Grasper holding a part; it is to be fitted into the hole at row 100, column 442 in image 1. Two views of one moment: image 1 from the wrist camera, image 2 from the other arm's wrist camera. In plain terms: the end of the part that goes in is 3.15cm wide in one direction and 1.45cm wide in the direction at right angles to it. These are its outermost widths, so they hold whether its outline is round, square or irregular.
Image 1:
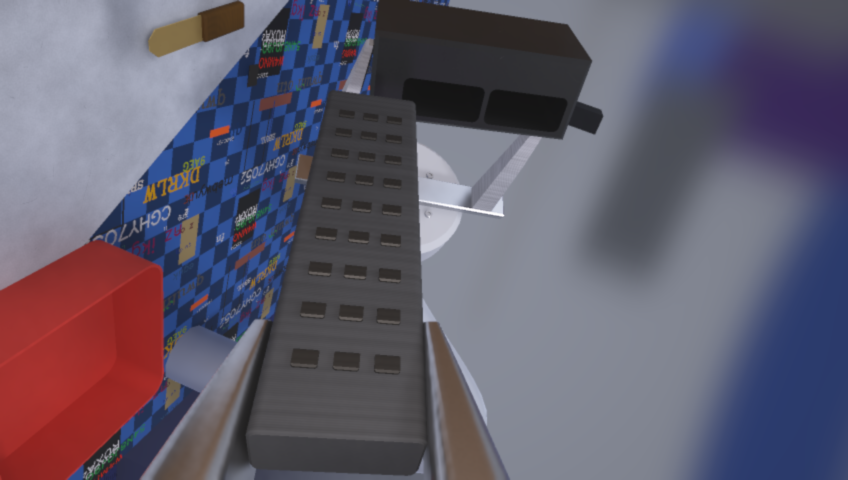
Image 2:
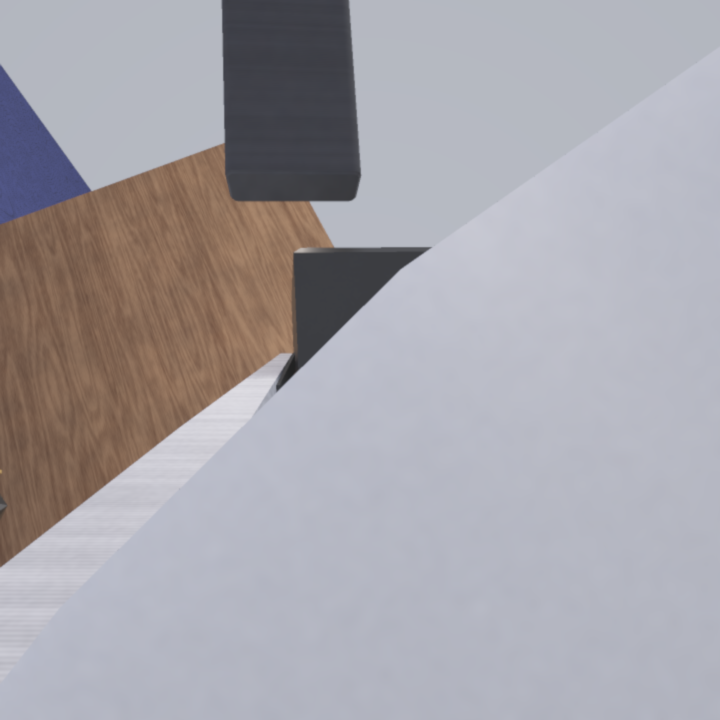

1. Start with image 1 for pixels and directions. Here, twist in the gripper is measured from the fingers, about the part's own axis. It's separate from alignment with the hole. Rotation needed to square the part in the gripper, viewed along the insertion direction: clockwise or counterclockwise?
Counterclockwise
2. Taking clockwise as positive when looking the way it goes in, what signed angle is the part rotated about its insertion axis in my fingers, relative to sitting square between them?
6.3°
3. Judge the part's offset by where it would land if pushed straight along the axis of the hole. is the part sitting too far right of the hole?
no
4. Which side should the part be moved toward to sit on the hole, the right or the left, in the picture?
right
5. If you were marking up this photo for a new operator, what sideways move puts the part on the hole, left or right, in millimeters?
Right, 27 mm
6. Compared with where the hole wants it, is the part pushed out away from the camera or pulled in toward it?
Pulled in
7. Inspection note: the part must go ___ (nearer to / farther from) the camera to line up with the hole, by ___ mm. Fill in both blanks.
Farther from, 5 mm
